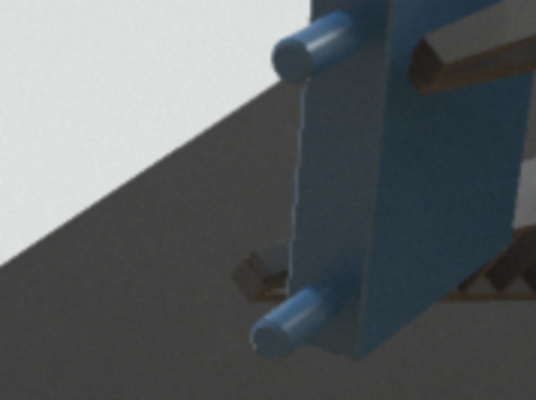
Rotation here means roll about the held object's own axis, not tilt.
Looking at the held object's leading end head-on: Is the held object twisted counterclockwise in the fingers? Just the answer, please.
Yes
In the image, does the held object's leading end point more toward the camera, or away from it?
Toward
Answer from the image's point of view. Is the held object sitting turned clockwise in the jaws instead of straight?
No
